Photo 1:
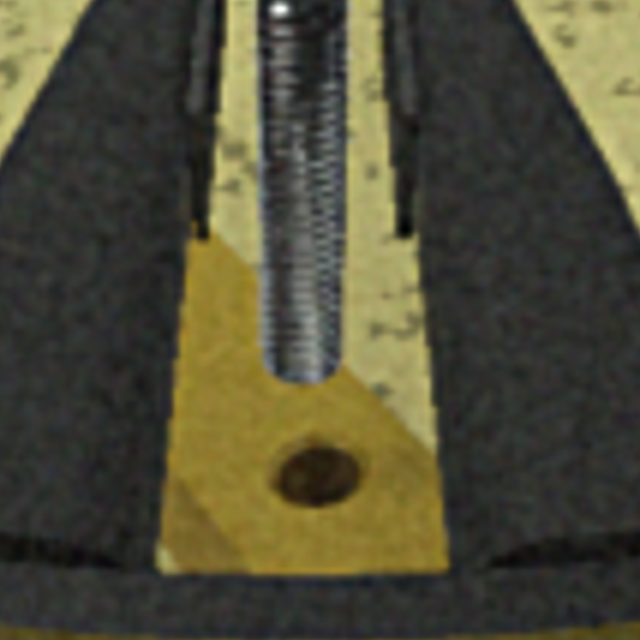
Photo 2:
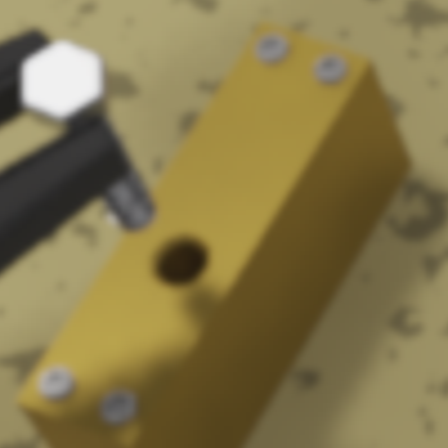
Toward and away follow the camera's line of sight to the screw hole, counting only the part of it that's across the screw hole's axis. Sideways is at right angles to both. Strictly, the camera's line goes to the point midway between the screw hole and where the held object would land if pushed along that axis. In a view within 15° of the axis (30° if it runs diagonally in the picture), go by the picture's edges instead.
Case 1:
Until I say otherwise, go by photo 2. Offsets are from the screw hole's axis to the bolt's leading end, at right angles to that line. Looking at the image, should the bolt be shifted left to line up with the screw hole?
No
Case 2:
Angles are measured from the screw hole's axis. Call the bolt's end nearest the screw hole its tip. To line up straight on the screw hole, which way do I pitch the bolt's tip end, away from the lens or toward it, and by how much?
Toward the lens, 7°
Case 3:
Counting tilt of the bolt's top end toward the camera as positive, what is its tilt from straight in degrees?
7°
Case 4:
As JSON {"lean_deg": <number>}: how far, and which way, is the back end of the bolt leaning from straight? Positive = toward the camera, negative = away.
{"lean_deg": 7}
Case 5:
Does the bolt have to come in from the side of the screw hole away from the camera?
No
